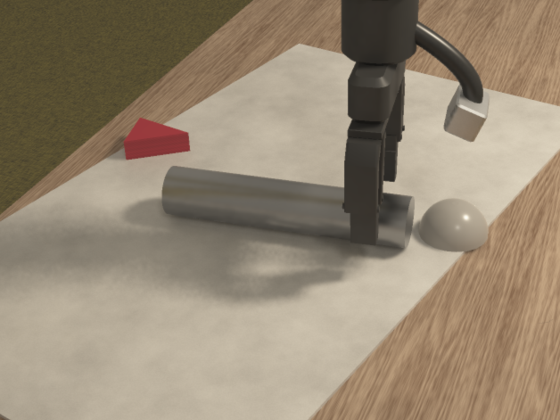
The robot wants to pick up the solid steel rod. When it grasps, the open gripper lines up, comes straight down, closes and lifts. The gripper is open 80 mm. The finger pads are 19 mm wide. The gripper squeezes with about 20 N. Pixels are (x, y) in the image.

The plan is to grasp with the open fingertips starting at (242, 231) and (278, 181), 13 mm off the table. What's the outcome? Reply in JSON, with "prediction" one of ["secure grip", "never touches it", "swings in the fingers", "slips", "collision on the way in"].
{"prediction": "swings in the fingers"}
